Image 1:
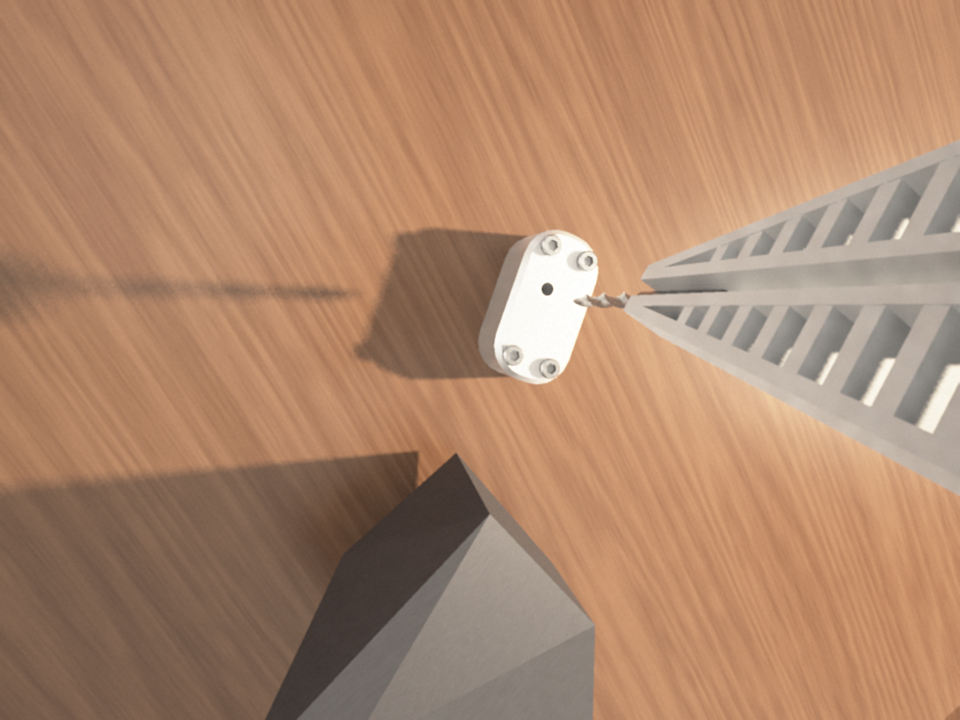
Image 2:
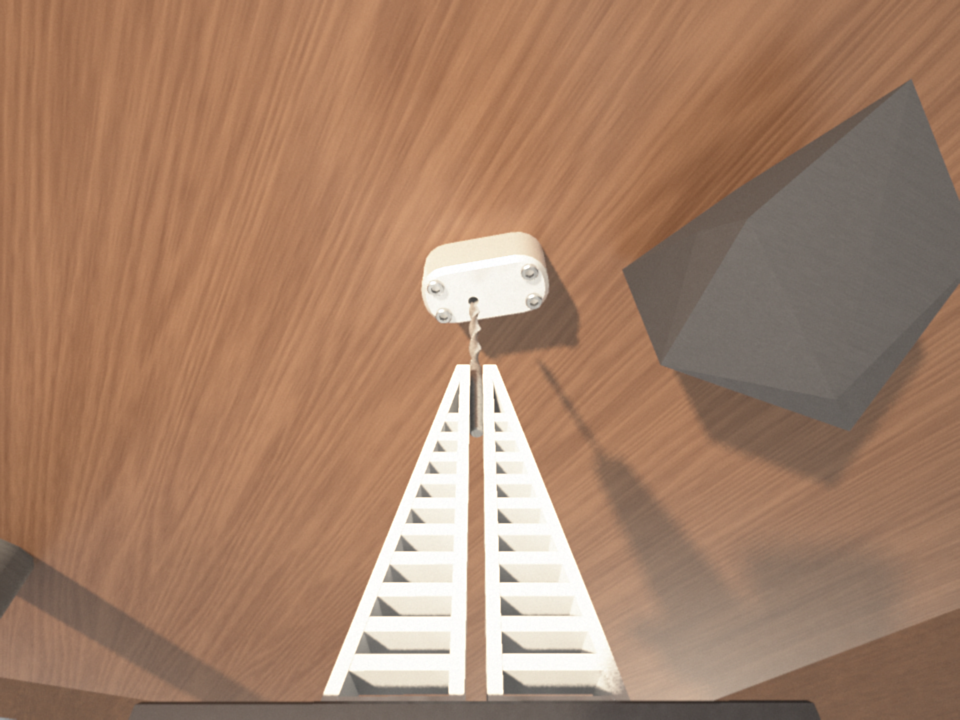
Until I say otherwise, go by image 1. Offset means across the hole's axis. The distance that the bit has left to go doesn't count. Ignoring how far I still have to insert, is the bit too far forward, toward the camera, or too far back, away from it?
It's too far back.

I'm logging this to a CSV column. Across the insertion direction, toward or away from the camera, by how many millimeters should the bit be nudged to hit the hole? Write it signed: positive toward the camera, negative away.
3.9

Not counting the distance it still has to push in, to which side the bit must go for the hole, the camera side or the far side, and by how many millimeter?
To the camera side, 3.9 mm.

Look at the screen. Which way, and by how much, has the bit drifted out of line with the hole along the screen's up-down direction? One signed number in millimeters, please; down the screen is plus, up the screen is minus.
+3.1 mm

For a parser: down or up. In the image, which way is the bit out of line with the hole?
down
